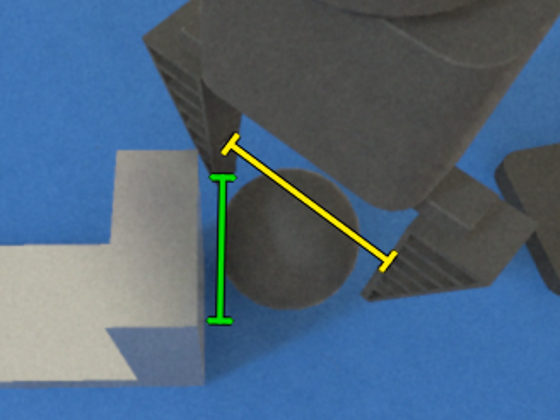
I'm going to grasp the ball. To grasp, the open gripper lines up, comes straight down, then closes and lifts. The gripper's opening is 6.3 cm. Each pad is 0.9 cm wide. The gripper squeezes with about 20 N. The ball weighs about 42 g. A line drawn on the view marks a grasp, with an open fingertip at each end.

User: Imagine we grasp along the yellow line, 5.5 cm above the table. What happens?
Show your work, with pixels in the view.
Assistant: Open fingertips: (230, 144) and (388, 261)
Way in: clear.
Between the pads: nothing. They close 0.4 cm short of it.
Answer: The fingers miss it, and close on air.
